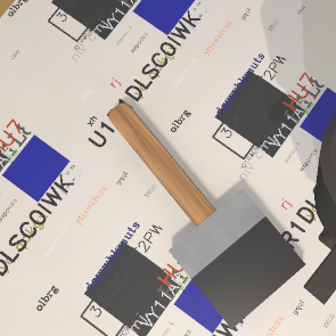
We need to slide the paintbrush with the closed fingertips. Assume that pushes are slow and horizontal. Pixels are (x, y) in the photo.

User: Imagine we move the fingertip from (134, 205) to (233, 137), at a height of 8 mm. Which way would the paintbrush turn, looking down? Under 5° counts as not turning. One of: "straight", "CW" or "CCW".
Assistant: CW
